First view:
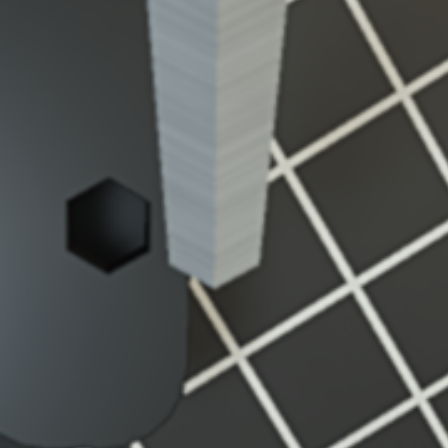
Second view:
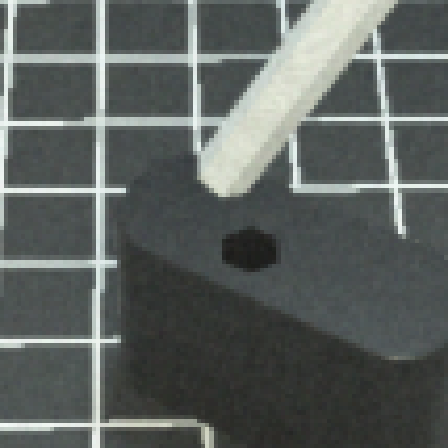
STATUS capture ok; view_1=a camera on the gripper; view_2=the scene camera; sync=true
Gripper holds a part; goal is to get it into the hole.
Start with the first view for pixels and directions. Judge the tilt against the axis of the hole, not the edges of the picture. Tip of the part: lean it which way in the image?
Left
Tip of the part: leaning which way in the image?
Right
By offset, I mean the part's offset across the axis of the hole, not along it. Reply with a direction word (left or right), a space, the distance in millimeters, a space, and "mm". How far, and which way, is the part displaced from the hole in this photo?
right 10.6 mm
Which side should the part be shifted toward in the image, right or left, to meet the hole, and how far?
Left, 10.6 mm
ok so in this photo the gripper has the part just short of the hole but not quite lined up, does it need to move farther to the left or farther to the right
farther to the left
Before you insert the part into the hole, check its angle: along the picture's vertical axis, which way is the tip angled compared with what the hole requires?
Down
